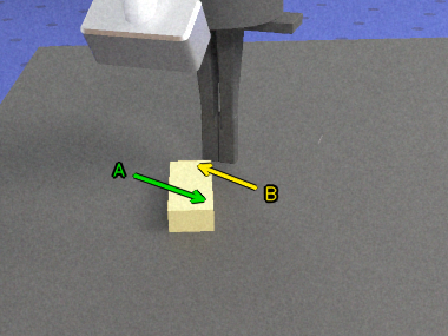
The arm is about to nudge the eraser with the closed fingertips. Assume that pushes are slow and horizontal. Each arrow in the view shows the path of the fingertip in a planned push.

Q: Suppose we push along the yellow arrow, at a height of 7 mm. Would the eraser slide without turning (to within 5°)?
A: No
